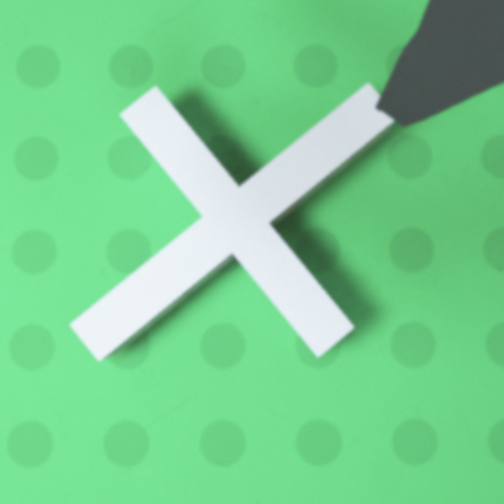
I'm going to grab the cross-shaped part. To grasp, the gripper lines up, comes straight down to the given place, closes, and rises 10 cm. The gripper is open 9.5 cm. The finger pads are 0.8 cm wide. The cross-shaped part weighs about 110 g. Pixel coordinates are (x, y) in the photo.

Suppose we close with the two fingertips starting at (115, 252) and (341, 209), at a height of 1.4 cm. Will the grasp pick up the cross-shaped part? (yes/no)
yes
